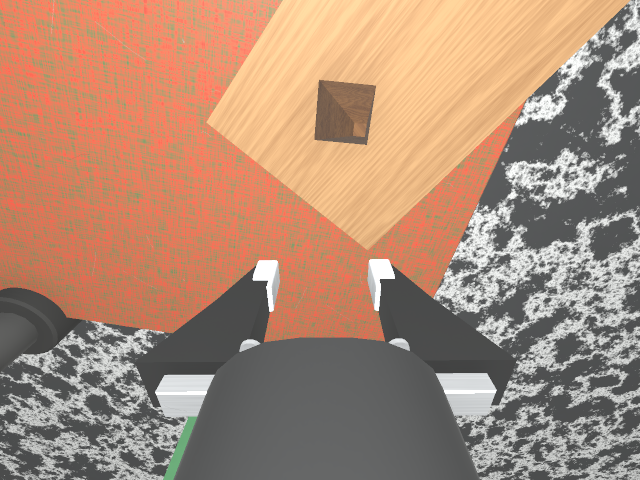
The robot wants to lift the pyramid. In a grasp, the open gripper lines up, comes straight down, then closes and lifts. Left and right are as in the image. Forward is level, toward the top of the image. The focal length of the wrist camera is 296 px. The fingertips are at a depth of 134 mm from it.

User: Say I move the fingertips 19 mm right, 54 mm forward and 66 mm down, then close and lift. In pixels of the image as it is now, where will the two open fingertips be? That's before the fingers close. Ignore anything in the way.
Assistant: (321, 127) and (391, 126)

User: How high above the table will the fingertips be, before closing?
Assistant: 107 mm

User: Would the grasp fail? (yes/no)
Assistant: no

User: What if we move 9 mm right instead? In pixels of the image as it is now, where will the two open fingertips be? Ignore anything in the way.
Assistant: (299, 271) and (388, 270)

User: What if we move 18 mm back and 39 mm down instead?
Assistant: (289, 260) and (356, 259)
